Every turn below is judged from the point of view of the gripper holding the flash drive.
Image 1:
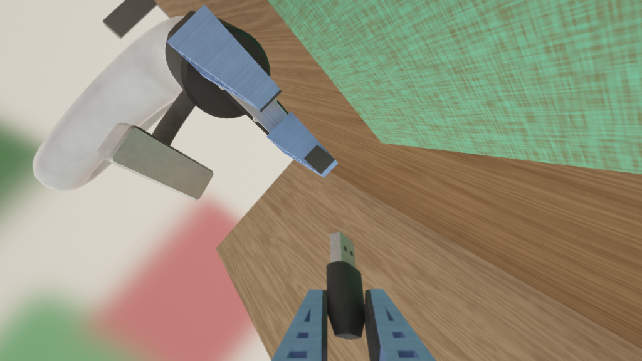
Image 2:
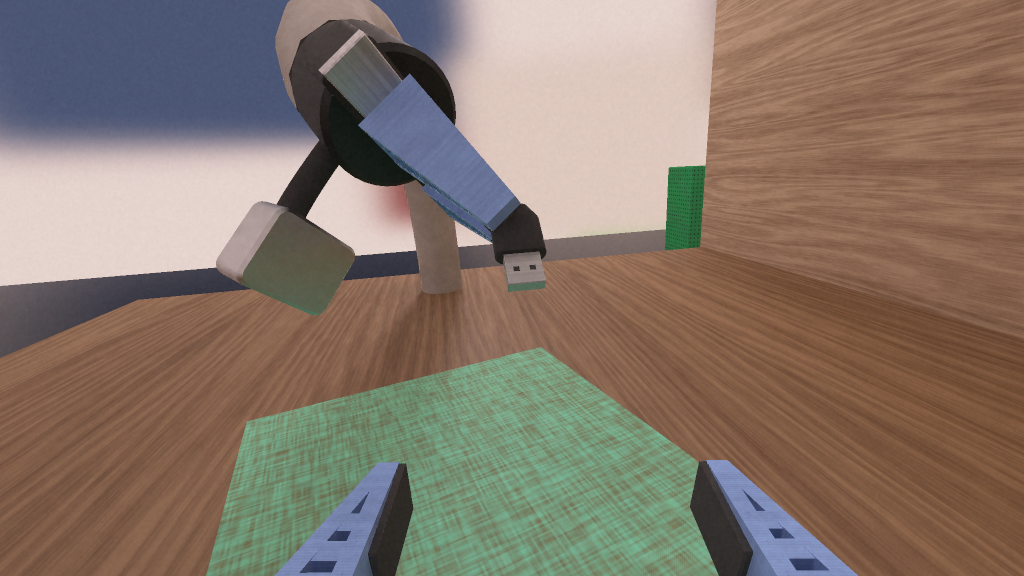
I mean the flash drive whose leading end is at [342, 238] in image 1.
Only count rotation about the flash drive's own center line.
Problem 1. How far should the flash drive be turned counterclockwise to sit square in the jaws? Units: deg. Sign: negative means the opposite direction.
-29.0
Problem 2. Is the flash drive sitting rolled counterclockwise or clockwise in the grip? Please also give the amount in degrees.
29.0 degrees counterclockwise
